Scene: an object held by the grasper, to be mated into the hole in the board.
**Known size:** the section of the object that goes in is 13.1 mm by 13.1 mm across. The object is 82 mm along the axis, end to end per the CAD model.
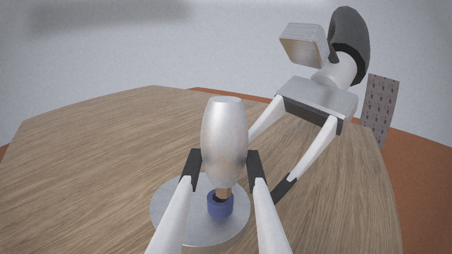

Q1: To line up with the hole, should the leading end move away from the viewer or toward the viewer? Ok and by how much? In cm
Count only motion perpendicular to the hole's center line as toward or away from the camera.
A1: 0.1 cm toward
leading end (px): (223, 193)
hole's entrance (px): (220, 196)
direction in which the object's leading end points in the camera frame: [-0.02, 0.93, 0.37]
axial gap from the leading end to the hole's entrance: 0.3 cm
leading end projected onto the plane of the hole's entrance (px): (223, 196)
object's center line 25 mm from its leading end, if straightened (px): (223, 171)
